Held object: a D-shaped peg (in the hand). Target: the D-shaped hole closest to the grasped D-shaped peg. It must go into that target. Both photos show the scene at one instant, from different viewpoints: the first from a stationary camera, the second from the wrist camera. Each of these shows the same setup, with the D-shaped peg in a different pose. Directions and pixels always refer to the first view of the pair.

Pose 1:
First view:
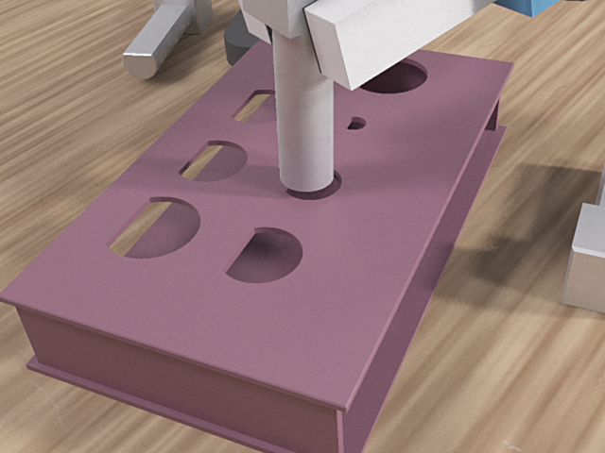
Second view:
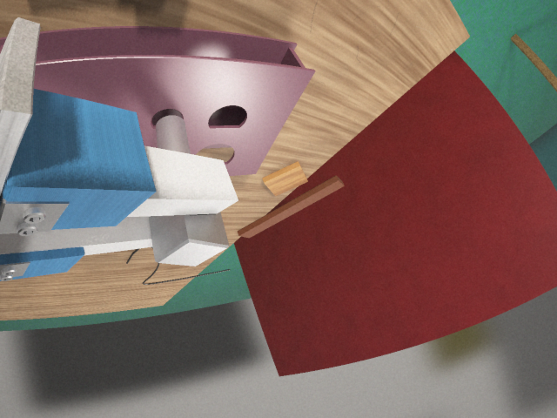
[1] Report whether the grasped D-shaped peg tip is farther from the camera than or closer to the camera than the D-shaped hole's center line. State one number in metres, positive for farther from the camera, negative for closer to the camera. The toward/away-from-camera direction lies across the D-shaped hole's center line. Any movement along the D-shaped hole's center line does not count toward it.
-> -0.0010
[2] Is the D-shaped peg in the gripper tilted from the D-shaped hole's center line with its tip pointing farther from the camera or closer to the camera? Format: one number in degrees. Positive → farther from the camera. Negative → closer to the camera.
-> -1
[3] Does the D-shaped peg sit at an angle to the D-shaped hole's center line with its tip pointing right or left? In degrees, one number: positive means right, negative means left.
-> -2
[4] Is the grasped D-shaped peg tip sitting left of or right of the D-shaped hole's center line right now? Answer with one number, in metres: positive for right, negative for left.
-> -0.0016

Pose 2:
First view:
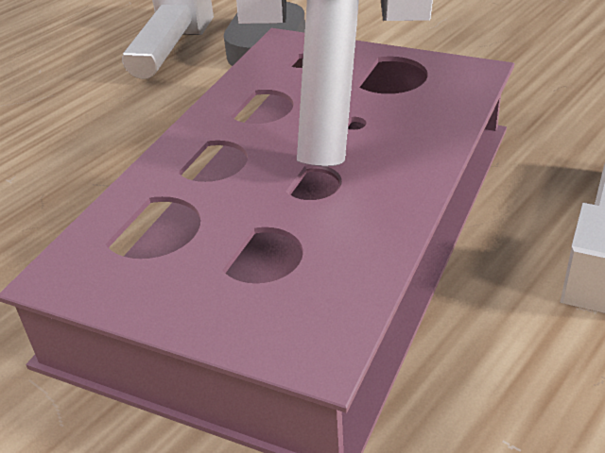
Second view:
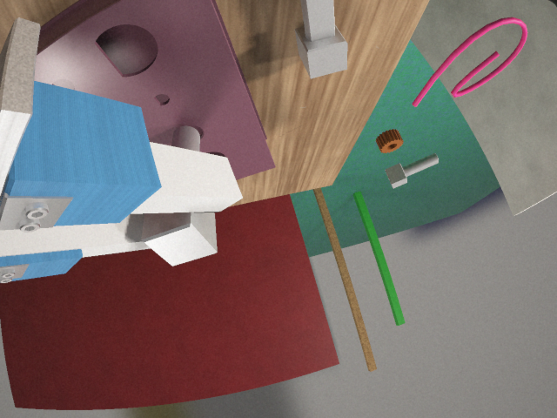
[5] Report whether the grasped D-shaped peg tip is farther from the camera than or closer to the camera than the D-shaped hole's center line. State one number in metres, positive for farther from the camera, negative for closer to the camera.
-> 0.0053
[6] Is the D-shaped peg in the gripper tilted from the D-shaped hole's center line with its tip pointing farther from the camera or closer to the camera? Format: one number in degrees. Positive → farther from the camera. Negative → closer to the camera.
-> -18
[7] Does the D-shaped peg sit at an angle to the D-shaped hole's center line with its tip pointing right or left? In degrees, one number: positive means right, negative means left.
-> -7
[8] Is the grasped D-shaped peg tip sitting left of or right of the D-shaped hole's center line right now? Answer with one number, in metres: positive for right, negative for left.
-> 0.0026

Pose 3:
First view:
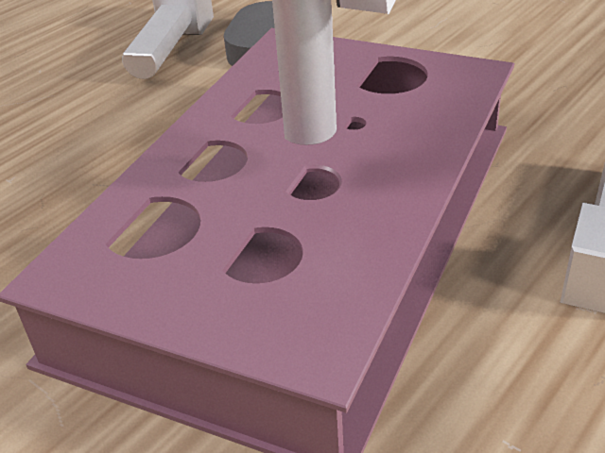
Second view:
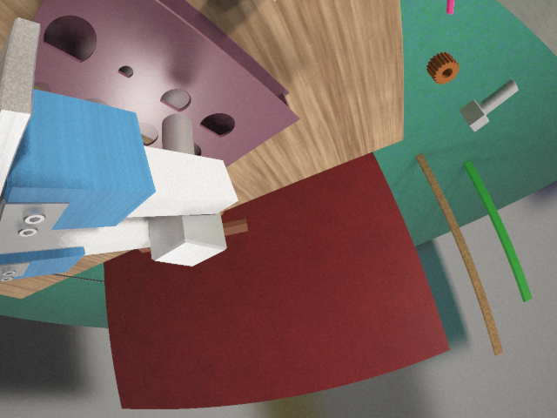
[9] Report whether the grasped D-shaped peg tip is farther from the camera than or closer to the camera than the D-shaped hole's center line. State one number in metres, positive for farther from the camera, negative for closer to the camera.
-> 0.0000
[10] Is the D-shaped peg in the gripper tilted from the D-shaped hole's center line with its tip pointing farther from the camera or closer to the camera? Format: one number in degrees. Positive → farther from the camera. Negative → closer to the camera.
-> 0
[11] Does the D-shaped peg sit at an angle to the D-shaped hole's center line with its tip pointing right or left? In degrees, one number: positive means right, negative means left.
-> 0
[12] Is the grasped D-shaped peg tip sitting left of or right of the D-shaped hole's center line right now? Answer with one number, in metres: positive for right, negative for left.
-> 0.0000

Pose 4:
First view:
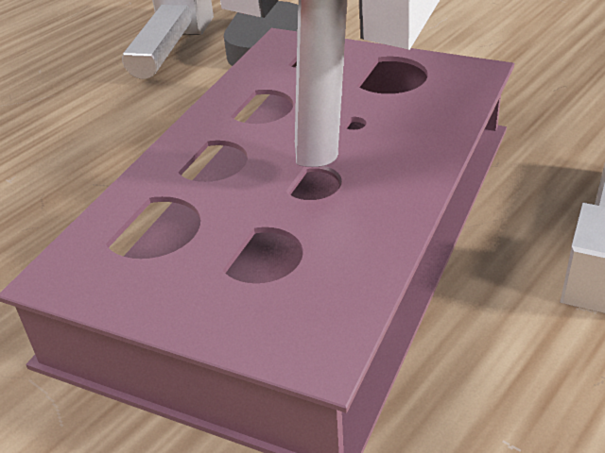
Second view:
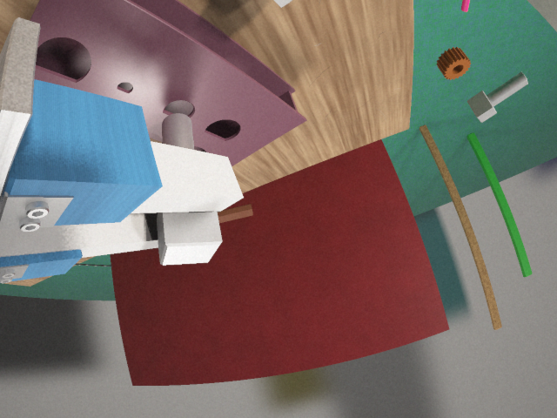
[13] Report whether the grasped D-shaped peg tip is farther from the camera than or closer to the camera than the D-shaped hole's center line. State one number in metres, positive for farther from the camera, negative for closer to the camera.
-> 0.0021
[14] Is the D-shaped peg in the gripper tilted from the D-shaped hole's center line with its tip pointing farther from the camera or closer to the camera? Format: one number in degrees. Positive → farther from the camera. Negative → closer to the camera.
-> -3
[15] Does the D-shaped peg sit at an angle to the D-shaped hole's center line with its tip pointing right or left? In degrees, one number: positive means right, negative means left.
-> -5
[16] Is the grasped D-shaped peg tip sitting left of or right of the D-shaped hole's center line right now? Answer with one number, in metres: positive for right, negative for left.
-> 0.0002

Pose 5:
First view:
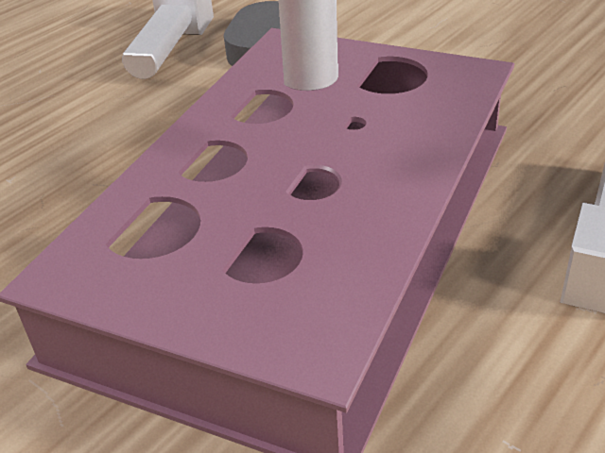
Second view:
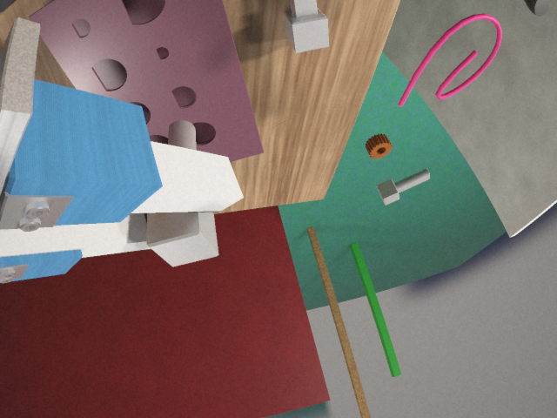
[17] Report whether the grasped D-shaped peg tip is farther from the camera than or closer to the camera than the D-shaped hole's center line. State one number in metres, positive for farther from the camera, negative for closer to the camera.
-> 0.0025
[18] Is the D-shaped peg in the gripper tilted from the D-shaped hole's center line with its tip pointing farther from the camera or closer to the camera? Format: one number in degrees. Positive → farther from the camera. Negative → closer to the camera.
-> -3
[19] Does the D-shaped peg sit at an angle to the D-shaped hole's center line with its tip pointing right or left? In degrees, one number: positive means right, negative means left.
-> -1
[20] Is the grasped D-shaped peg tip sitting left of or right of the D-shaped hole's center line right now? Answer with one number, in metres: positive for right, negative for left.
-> 0.0012
